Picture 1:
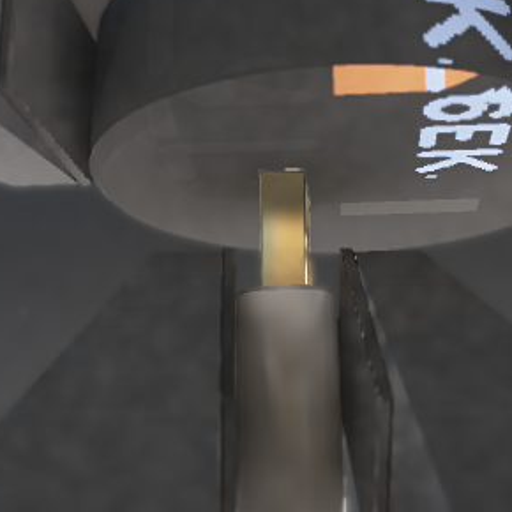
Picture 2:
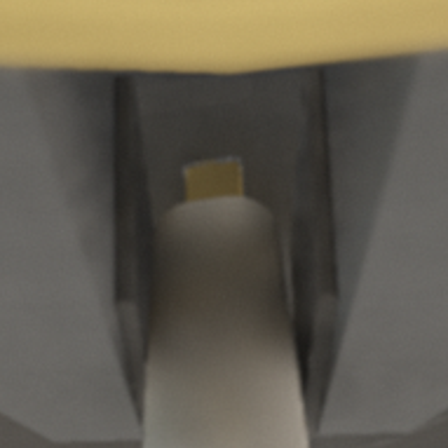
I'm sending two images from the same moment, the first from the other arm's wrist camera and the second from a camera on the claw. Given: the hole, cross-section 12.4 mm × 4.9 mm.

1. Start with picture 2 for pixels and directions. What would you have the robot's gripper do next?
It's lined up and straight, so guide it straight in.

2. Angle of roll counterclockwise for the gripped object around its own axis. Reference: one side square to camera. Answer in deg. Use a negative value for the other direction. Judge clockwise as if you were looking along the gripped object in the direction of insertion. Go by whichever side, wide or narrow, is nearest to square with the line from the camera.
6

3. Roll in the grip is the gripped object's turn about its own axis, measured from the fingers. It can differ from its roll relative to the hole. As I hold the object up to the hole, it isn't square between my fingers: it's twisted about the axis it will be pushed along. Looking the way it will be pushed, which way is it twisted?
Counterclockwise

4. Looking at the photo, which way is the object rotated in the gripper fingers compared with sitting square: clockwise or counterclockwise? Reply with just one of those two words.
counterclockwise
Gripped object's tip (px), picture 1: [285, 190]
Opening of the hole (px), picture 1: [285, 188]
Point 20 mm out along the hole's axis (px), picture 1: [289, 385]
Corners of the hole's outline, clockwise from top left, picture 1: [257, 169], [306, 167], [311, 206], [266, 208]
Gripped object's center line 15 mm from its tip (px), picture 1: [288, 335]
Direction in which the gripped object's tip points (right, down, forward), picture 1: [-0.02, -0.91, 0.42]
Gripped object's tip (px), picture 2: [222, 226]
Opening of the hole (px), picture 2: [222, 225]
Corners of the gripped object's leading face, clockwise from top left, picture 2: [185, 166], [238, 159], [257, 283], [206, 290]
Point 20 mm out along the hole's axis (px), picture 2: [226, 350]
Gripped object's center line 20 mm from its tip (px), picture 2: [228, 352]
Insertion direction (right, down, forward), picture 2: [0.03, -0.47, 0.88]
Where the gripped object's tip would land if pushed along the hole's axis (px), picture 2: [222, 225]
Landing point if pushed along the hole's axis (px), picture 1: [285, 188]
